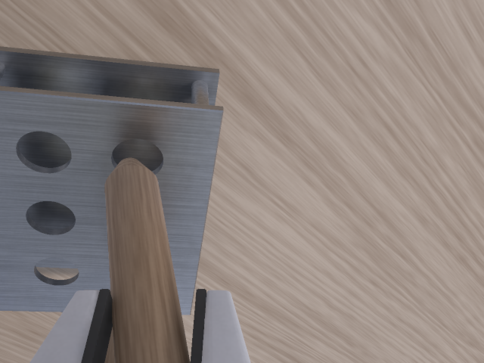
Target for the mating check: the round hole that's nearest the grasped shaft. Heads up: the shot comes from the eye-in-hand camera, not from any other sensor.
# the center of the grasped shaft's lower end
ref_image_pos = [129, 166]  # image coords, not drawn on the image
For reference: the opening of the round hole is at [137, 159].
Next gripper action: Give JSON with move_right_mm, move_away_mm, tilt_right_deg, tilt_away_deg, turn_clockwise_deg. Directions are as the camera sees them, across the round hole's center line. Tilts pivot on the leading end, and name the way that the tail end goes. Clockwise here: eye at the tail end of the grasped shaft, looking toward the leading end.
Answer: {"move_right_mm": 2.0, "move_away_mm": -1.6, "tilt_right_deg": -8, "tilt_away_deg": 2, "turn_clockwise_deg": 0}
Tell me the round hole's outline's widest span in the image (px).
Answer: 52
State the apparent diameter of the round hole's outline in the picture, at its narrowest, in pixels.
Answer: 40
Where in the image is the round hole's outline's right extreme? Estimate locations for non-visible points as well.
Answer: [163, 162]
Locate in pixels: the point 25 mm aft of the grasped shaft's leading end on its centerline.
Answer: [136, 228]
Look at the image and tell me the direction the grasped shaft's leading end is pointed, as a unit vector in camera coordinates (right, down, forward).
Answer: [-0.23, -0.64, 0.73]
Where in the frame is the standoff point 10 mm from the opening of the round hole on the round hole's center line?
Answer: [135, 182]
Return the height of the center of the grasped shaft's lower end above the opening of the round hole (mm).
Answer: 1.6
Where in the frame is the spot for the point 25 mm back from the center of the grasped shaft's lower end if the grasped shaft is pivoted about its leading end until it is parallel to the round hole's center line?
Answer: [121, 229]
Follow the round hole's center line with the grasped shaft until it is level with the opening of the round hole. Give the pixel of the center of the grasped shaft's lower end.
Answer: [129, 163]
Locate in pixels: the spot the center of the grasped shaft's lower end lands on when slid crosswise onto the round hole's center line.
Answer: [137, 163]
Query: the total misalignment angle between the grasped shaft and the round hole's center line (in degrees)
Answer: 9
